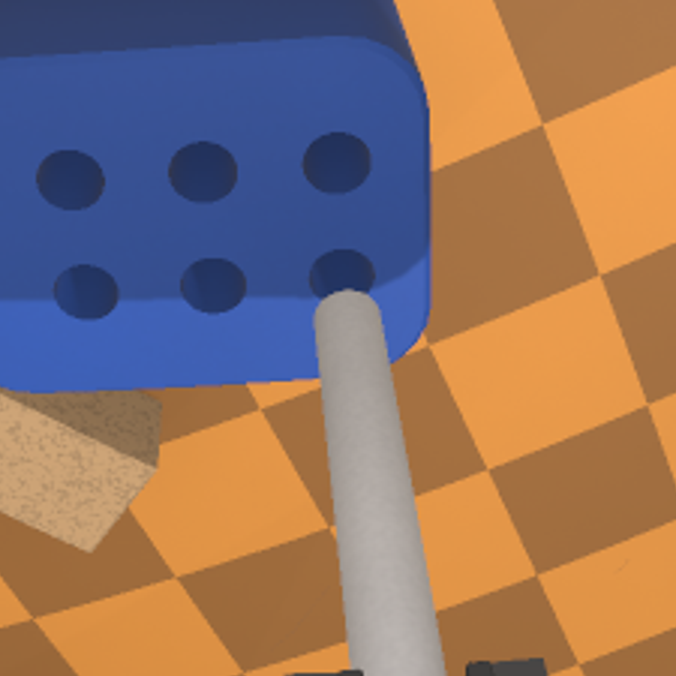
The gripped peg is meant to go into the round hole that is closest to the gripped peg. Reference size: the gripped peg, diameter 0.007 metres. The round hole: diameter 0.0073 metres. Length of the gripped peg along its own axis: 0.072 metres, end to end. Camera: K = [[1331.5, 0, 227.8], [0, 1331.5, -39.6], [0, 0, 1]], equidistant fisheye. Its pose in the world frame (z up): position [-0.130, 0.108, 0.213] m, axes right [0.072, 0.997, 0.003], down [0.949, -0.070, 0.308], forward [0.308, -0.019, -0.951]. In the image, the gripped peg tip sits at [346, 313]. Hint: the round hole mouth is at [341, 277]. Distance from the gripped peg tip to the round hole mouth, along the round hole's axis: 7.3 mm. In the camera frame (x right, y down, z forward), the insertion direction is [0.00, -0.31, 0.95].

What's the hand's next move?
It's lined up and straight, so push it straight in.
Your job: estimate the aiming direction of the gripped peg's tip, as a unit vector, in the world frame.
[0.00, 0.00, -1.00]
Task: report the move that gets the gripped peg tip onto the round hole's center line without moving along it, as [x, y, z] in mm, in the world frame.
[-0.1, 0.1, 0.0]
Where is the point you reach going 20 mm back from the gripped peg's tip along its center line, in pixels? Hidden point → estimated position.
[363, 430]
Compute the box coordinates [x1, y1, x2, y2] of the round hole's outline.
[308, 248, 374, 305]
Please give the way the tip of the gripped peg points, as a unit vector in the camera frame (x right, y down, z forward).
[0.00, -0.31, 0.95]
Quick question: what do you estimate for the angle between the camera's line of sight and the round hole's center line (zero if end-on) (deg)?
32°
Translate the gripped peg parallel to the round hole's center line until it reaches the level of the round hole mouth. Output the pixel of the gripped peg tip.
[341, 277]
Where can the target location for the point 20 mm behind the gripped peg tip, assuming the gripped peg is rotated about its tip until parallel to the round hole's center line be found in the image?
[363, 430]
